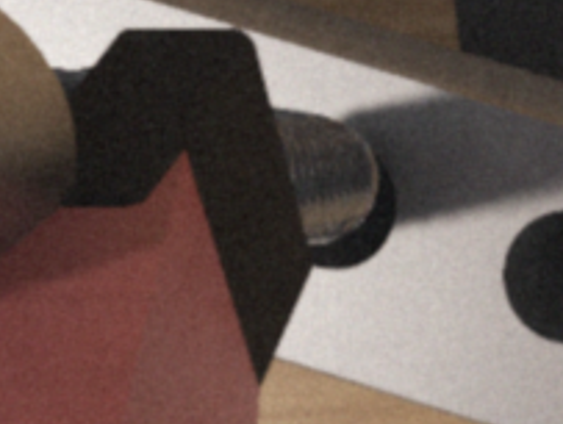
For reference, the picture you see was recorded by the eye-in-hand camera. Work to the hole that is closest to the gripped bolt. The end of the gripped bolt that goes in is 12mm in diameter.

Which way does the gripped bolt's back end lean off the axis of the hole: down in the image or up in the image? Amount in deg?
up, 3 degrees
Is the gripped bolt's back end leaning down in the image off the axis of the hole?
no
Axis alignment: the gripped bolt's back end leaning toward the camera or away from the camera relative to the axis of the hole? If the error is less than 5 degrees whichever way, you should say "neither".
toward
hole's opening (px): (332, 204)
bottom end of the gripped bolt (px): (316, 179)
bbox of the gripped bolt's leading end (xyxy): [254, 116, 378, 241]
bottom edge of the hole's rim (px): (342, 270)
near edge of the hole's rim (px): (396, 195)
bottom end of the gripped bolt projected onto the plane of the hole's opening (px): (331, 177)
